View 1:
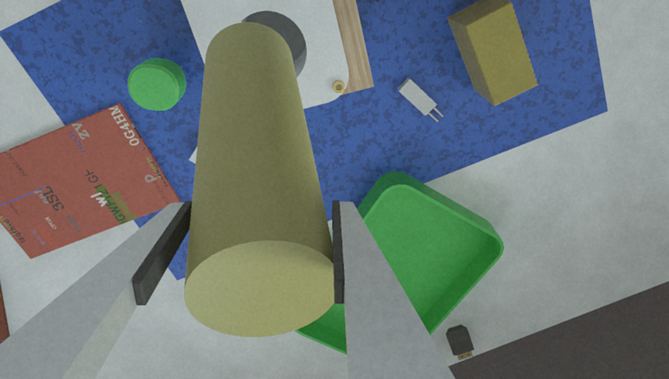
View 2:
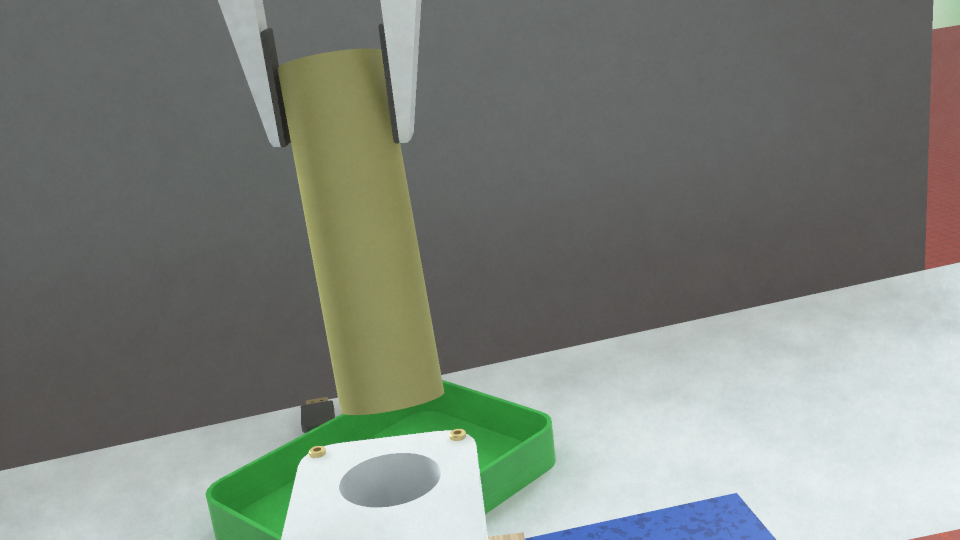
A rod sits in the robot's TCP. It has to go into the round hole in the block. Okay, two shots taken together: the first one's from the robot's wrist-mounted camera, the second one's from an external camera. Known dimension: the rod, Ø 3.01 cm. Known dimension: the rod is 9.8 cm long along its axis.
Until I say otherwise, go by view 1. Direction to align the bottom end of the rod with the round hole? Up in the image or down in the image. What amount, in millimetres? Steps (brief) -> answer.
Tip at [249, 64], round hole at [268, 51]
Gap along the axis ≈ 25.7 mm
Pushed straight in, it lands at [257, 51]
Its miss has a component of 0.3 px up in the image
Scale that way ≈ 2.59 px/mm
Offset = 0.3 / 2.59 = 0.1 mm
=> 0.1 mm down
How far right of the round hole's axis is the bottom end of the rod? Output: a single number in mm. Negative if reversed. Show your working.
Tip at [249, 64], round hole at [268, 51]
Gap along the axis ≈ 25.7 mm
Pushed straight in, it lands at [257, 51]
Its miss has a component of 11.5 px left
Scale that way ≈ 2.53 px/mm
Offset = 11.5 / 2.53 = 4.5 mm
=> -4.5
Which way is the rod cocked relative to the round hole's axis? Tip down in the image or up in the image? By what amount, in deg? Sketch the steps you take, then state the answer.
Tip at [249, 64]
50 mm back along its center line: [255, 148]
If it were straight, that would be at [227, 105]
The difference has a component of 46.2 px down in the image
At about 3.66 px/mm, that's 46.2 / 3.66 = 12.6 mm
Its tail end leans asin(12.6 / 50) = 15° that way, so its tip points up in the image
=> 15 deg up
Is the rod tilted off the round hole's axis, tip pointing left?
yes
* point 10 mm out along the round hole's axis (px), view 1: [266, 56]
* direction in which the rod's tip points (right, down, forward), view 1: [-0.16, -0.65, 0.74]
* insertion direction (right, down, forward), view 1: [-0.05, -0.44, 0.89]
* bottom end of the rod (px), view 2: [392, 401]
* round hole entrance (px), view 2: [390, 478]
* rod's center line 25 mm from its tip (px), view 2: [377, 315]
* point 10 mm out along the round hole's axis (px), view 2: [385, 449]
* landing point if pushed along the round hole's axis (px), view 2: [404, 479]
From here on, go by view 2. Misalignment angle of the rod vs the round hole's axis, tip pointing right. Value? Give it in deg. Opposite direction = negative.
1
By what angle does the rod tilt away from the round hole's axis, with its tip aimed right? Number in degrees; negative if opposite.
1
